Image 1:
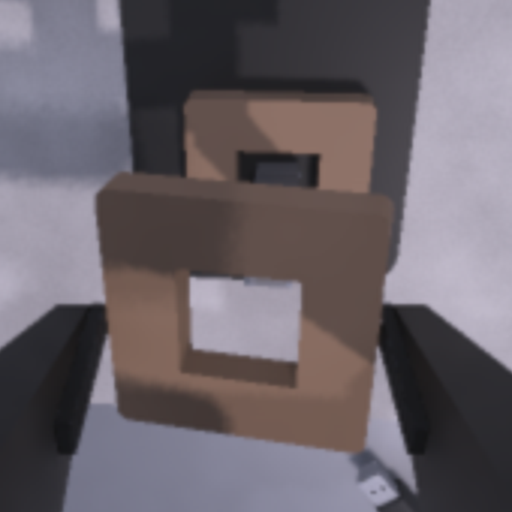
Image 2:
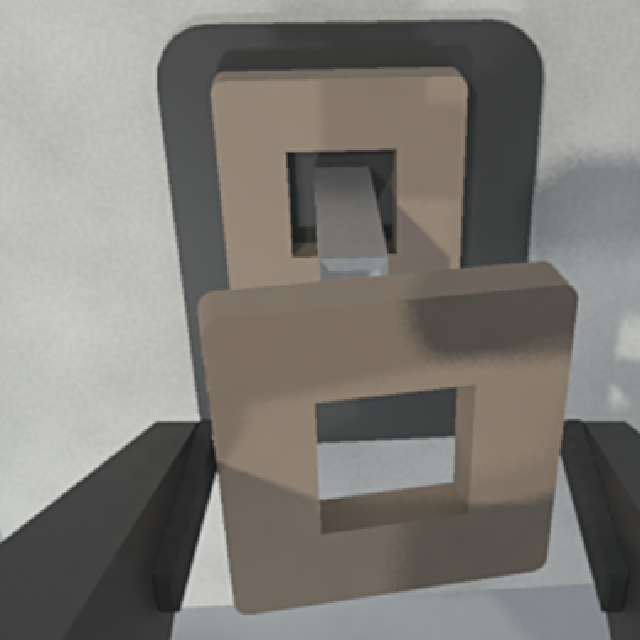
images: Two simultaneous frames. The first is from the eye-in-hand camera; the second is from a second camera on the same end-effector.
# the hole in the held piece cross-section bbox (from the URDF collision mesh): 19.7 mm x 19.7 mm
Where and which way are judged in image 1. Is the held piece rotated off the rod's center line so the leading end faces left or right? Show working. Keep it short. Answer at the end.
Leading end at (247, 306)
10 mm back along its center line: (233, 339)
If it were straight, that would be at (242, 340)
The difference has a component of 8.8 px left
At about 6.46 px/mm, that's 8.8 / 6.46 = 1.4 mm
Its tail end leans asin(1.4 / 10) = 8° that way, so its leading end points right
Final answer: Right

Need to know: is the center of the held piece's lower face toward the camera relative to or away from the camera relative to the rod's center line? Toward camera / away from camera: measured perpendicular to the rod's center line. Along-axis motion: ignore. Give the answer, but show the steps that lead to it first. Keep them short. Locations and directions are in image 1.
Image 1: leading end at (247, 306), rod at (267, 268)
Image 2: leading end at (383, 430), rod at (355, 293)
Let g be the gap along the axis, d the offset away from image 1's camera, and s the offset to the right in image 1
s ≈ -2.7 mm
In image 1 it looks 6.7 mm out along the axis: 0.48 g + 0.88 d + 0.02 s = 6.7
In image 2 it looks 17.9 mm out along the axis: 0.41 g - 0.89 d - 0.19 s = 17.9
Solving: g = 27.0 mm, d = -7.1 mm
Final answer: Toward
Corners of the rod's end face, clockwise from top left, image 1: (249, 251), (286, 252), (285, 285), (249, 283)
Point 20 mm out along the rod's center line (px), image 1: (261, 322)
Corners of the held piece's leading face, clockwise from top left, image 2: (195, 291), (557, 258), (528, 537), (230, 581)
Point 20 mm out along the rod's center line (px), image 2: (364, 356)
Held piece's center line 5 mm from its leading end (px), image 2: (391, 451)
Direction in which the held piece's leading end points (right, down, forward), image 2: [-0.22, -0.55, 0.80]
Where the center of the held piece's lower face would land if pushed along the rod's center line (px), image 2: (369, 337)
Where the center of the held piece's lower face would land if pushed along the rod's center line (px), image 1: (258, 235)
